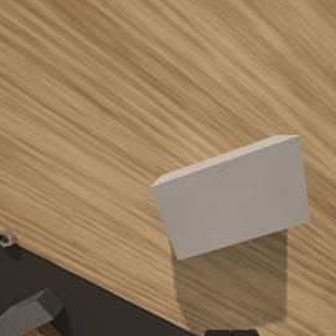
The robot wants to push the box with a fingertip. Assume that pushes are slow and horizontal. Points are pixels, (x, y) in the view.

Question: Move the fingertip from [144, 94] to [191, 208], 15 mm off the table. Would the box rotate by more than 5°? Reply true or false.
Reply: true
